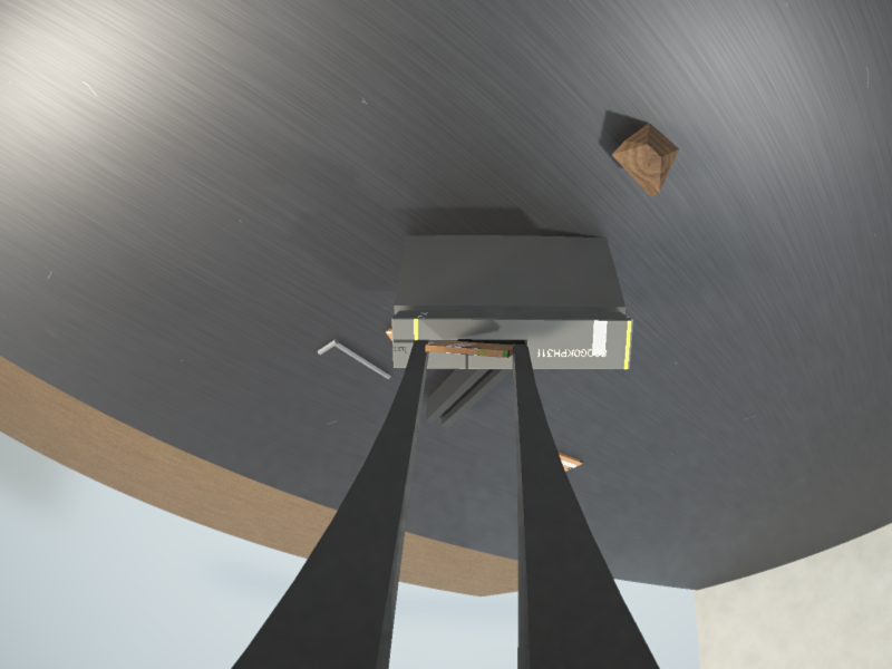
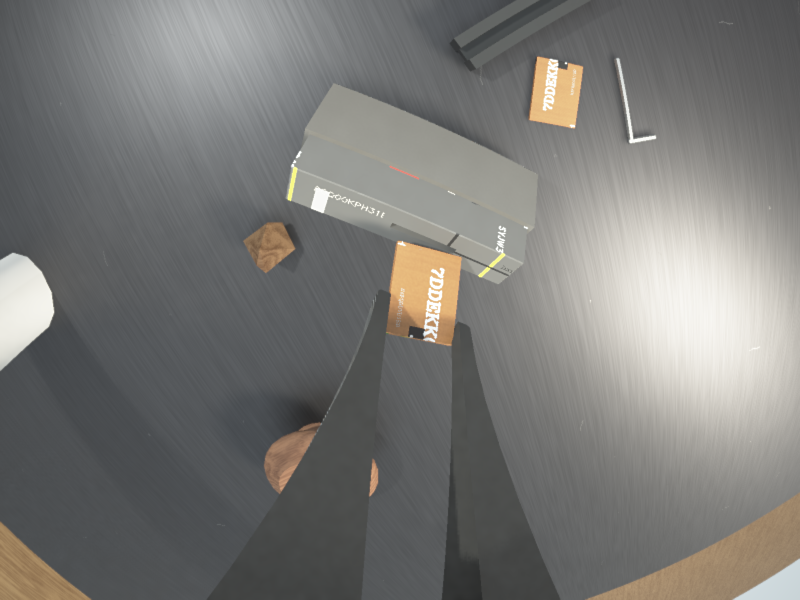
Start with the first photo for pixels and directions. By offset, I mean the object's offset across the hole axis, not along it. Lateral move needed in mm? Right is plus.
3.2 mm
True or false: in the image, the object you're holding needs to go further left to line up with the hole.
False
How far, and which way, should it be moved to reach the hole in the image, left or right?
3.2 mm right
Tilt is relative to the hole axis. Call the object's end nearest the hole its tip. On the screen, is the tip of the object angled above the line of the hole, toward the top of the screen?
No
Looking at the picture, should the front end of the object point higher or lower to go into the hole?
higher
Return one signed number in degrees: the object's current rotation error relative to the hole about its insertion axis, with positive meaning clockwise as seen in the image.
2
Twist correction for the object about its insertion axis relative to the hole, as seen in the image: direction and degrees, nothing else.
counterclockwise 2°
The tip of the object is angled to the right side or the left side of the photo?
It is angled to the right side.
